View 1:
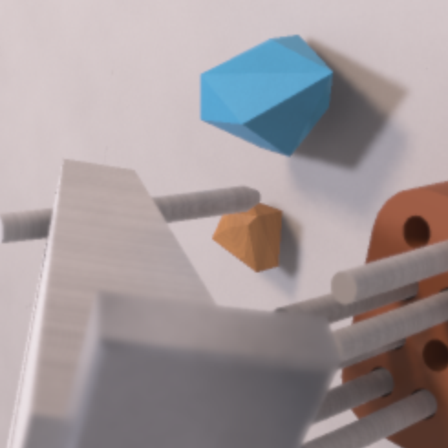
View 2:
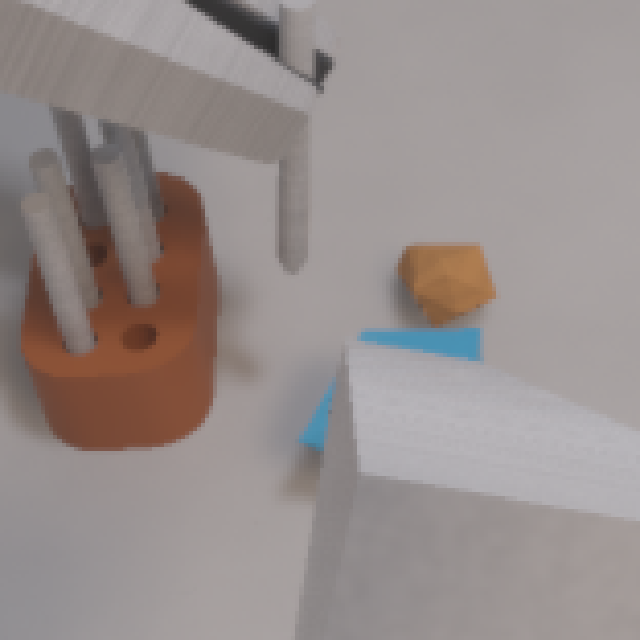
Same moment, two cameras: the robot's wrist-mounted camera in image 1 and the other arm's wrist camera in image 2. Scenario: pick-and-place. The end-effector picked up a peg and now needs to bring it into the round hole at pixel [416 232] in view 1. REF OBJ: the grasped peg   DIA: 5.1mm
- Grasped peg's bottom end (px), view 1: (256, 196)
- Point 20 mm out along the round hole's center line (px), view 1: (348, 250)
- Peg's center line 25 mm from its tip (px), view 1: (145, 211)
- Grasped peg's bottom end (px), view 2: (292, 268)
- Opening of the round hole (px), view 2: (139, 337)
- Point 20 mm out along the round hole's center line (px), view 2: (117, 257)
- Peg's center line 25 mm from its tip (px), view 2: (294, 152)
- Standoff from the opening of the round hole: 13.9 mm
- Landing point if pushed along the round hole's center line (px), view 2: (301, 323)
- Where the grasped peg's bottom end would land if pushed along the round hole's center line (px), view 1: (304, 189)
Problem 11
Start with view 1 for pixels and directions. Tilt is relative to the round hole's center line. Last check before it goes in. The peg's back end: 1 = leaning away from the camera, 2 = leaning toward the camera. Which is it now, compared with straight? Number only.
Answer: 1
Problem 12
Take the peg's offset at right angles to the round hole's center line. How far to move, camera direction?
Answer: 25.5 mm toward the camera.
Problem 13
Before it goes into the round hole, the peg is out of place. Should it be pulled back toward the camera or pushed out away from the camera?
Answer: Pulled back
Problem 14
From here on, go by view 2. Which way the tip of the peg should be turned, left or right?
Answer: It should be turned to the right.
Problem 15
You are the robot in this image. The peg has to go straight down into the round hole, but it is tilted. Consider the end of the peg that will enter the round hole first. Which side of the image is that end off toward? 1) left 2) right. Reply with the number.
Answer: 1
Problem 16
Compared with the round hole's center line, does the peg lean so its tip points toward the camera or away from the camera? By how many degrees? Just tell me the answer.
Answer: 1° toward
